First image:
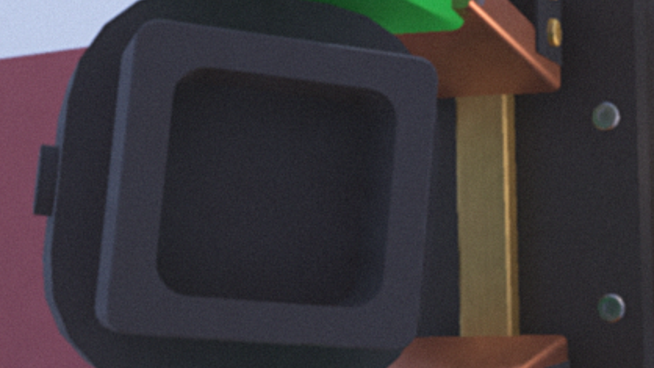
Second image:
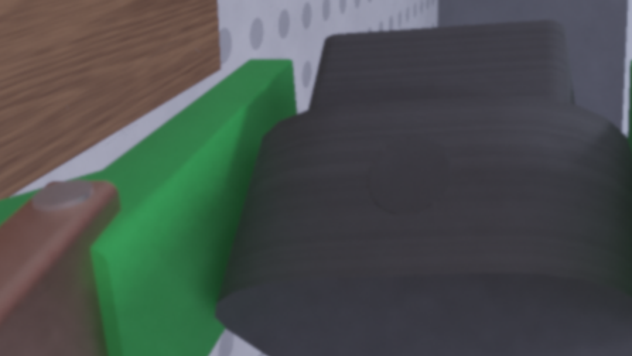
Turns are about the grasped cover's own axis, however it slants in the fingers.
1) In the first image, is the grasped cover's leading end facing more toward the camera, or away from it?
toward
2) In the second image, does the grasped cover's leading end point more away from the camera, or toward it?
away
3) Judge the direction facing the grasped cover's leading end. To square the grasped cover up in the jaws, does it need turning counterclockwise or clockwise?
counterclockwise
